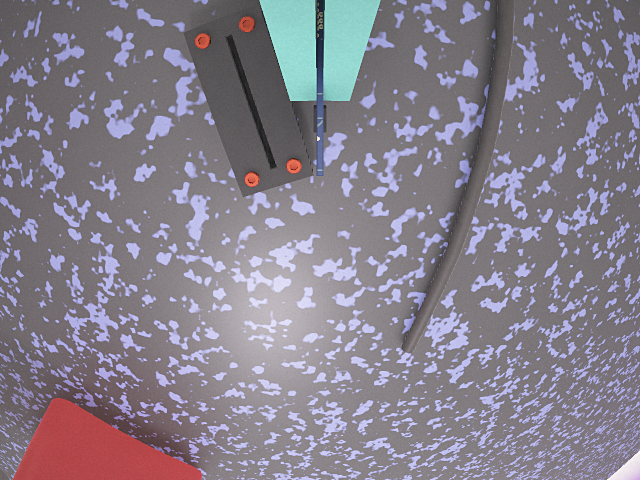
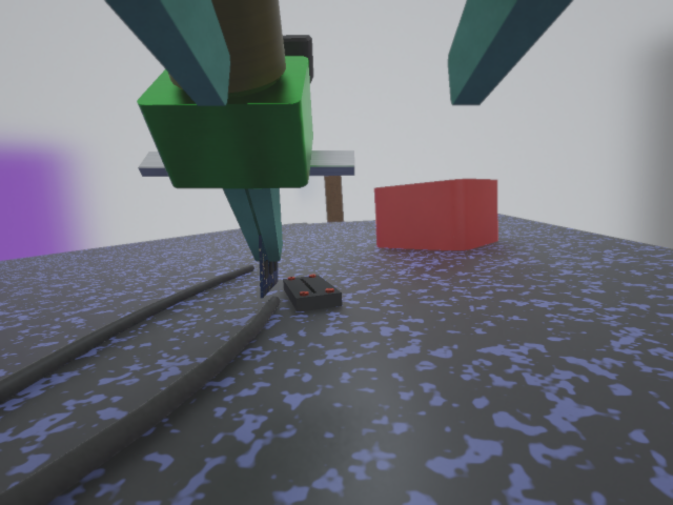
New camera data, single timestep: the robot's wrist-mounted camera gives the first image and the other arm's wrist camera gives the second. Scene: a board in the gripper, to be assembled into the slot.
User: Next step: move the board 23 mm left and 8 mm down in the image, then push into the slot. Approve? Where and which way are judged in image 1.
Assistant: No. Tilt the board's rear end 3.3° right, pivoting on its leading end. Twist it 16.2° counterclockwise, as seen from its rear end. Then make that move, and slide it straight in.
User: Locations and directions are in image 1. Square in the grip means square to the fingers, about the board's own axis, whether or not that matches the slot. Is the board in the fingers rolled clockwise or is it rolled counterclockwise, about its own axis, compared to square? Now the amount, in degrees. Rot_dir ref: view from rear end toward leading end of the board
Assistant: 0.0°
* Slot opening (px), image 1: (251, 102)
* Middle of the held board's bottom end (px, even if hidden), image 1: (320, 75)
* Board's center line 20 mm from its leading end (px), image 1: (320, 76)
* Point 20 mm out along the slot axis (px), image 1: (242, 108)
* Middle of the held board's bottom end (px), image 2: (270, 289)
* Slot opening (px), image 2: (307, 285)
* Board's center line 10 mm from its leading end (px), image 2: (269, 273)
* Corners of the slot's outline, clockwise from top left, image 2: (299, 278), (302, 278), (316, 292), (313, 293)
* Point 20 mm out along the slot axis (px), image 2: (305, 254)
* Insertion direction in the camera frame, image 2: [0.06, 0.99, 0.12]
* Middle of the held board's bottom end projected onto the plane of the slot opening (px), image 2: (270, 290)
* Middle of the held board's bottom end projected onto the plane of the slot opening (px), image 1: (319, 75)
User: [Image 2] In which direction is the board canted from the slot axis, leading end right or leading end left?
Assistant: Left
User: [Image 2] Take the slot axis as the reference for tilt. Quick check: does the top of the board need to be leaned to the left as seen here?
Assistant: Yes.
